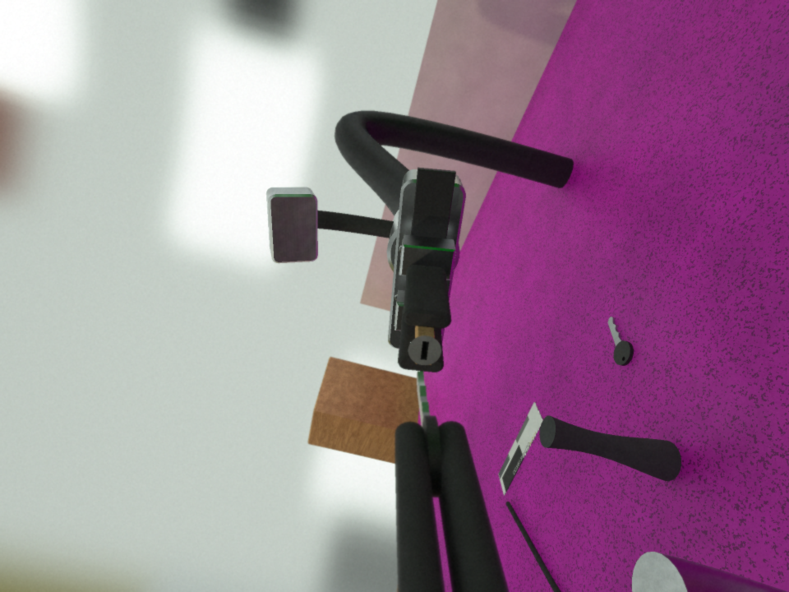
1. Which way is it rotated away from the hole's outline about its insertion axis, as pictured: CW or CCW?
CCW

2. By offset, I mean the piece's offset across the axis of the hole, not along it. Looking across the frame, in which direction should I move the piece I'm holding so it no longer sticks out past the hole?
To the right.

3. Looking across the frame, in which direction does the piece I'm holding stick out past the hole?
To the left.

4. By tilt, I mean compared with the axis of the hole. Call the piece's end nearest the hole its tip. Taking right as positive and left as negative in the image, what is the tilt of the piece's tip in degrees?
-4°

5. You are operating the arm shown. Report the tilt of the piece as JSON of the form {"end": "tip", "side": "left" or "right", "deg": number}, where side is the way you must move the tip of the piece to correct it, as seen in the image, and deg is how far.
{"end": "tip", "side": "right", "deg": 4}

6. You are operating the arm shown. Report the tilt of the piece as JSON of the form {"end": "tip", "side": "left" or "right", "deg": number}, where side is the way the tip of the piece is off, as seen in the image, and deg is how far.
{"end": "tip", "side": "left", "deg": 4}
